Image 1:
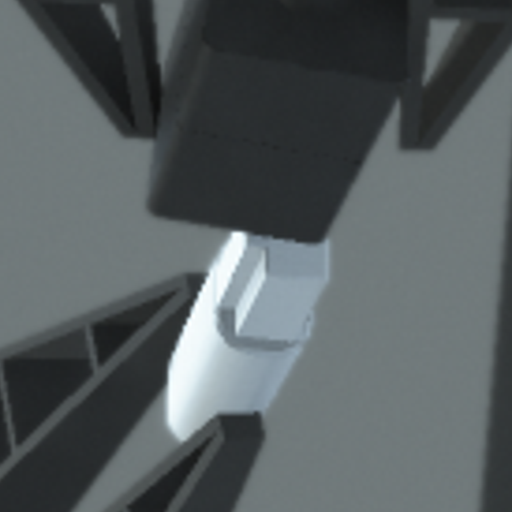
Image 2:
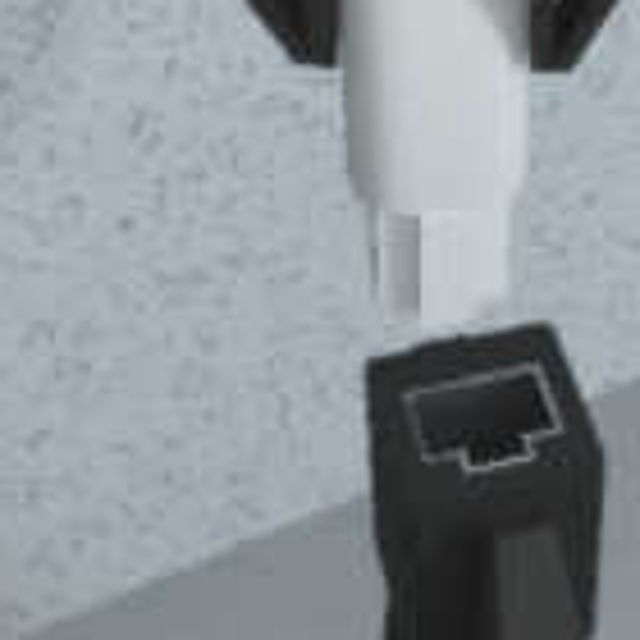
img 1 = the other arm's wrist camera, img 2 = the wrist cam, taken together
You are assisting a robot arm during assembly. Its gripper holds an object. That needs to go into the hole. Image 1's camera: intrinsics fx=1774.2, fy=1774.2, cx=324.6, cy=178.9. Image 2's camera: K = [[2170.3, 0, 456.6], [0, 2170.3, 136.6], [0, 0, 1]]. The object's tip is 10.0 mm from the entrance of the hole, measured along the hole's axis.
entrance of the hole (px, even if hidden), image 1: [242, 151]
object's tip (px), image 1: [296, 230]
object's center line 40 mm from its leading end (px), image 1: [218, 382]
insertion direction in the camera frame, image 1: [0.25, -0.51, -0.82]
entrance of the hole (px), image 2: [482, 412]
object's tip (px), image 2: [437, 281]
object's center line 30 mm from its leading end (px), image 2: [434, 40]
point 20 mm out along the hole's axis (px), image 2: [482, 269]
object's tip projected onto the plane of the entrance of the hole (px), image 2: [438, 350]
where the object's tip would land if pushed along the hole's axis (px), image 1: [320, 182]
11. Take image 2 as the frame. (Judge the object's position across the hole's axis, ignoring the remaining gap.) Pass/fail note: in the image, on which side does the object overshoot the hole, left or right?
Left
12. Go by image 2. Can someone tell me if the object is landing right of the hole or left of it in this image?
It's landing left of it.
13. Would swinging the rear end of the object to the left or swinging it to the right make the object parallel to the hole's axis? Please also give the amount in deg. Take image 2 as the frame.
left, 0.5°
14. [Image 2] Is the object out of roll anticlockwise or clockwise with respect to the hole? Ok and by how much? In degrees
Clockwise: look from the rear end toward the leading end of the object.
clockwise, 3.8°
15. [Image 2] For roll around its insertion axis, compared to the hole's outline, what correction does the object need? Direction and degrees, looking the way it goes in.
Counterclockwise 3.8°
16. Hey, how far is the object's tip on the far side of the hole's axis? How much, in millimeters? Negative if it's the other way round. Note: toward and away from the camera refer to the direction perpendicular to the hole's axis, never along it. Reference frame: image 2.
+7.5
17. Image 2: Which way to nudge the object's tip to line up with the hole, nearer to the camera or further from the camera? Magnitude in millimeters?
nearer, 7.5 mm
